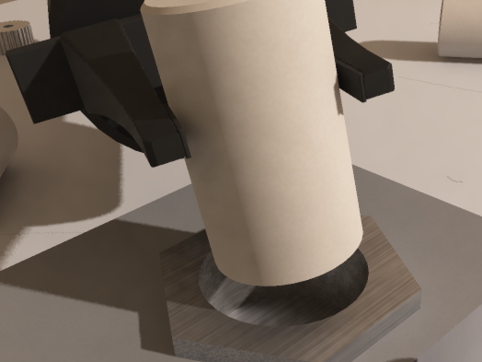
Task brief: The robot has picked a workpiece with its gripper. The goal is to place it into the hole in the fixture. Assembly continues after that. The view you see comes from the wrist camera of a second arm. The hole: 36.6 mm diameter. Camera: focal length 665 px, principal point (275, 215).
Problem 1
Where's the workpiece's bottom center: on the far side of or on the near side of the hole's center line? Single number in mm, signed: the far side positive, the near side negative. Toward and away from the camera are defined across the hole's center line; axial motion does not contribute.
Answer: -1.7
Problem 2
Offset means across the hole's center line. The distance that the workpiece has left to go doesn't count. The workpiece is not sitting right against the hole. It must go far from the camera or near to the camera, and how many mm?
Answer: Far from the camera, by 1.7 mm.
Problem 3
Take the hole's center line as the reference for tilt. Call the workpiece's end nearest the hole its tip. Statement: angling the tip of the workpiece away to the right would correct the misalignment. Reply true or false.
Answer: false
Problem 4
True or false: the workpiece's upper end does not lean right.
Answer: true
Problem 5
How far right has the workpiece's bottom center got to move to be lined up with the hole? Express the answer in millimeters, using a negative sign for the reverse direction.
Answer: -1.3
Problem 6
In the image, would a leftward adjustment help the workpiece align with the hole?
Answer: Yes
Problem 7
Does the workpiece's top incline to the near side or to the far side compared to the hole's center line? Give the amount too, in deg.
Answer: 3 degrees to the far side
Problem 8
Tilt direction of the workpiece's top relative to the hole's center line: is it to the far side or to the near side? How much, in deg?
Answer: 3 degrees to the far side
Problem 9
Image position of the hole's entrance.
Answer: (283, 270)
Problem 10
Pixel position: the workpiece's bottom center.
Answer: (287, 240)
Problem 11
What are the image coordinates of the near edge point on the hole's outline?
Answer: (285, 326)
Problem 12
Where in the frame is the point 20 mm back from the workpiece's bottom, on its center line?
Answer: (267, 153)
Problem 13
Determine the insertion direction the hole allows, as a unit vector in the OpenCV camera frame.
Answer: [0.05, 0.85, 0.53]
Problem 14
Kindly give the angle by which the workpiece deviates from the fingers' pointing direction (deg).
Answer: 90
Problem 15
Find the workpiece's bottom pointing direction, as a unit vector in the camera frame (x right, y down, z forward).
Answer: [0.20, 0.86, 0.48]
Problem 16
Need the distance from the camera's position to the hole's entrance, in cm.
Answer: 14.4 cm
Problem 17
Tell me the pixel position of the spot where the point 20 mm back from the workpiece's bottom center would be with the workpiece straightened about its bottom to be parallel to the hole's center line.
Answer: (283, 153)
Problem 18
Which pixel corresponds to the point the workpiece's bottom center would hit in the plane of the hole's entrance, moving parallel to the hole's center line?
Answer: (289, 274)
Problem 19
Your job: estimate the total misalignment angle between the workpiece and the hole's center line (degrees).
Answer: 9
